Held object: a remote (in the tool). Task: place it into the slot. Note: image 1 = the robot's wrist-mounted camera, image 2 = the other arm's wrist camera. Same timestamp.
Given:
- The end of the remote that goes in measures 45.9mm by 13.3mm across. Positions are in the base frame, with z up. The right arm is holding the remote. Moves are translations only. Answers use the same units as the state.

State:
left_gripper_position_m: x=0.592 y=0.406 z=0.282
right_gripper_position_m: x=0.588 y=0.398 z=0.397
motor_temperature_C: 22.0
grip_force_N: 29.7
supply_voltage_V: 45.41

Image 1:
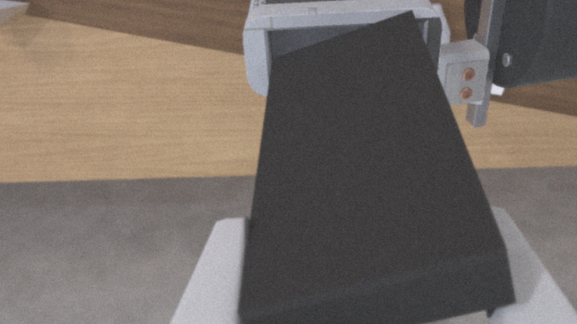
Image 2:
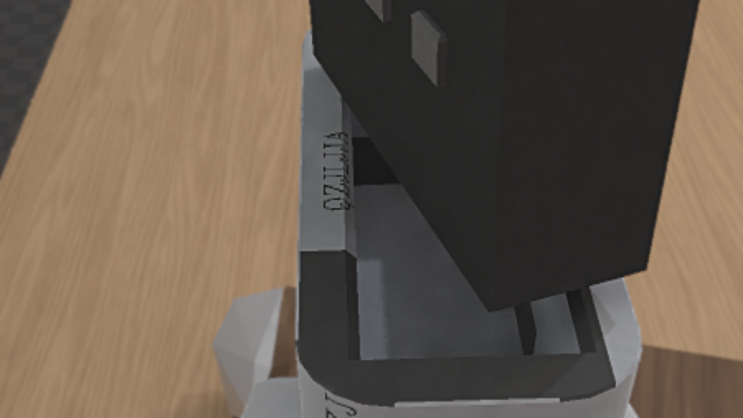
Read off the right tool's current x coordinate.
0.588 m
